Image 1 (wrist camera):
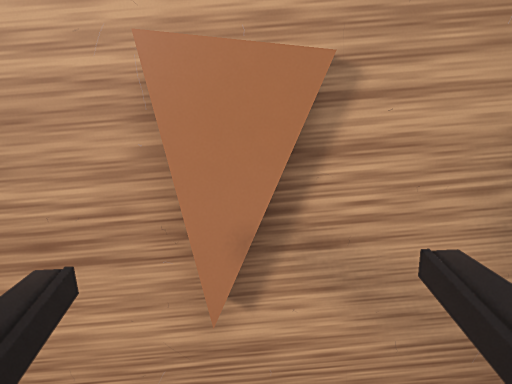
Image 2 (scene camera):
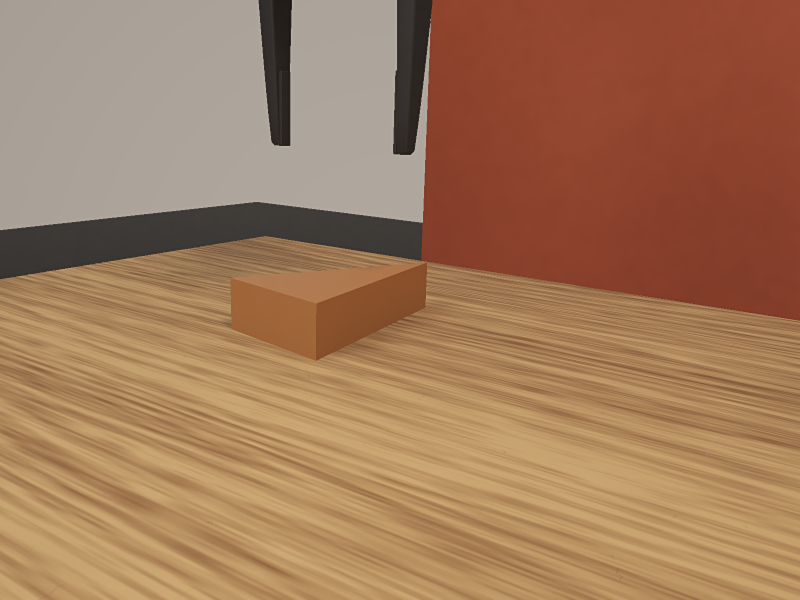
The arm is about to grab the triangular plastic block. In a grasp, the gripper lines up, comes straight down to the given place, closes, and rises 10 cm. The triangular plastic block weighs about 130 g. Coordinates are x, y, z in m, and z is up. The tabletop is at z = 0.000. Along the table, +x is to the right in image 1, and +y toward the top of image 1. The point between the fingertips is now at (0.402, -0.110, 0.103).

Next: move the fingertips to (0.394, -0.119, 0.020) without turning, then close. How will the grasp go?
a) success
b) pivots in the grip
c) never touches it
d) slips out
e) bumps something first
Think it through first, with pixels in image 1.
Open fingertips: (131, 200) and (321, 191)
Their height above the table: 0.020 m
Way in: clear.
The fingers overlap it by 0.011 m from their tips.
Width at the pads: 0.039 m
Once gripped, the pads press on it about 15° from head-on.
Weight: about 130 g
Center of mass: (228, 143), 0.023 m horizontally from the middle of where it's gripped
The pads can hold that.
Answer: a

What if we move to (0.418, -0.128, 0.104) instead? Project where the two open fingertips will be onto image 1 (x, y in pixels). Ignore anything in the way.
(148, 343) and (469, 325)

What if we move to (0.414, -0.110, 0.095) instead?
(134, 262) and (449, 246)

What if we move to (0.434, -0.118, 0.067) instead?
(218, 243) and (464, 231)
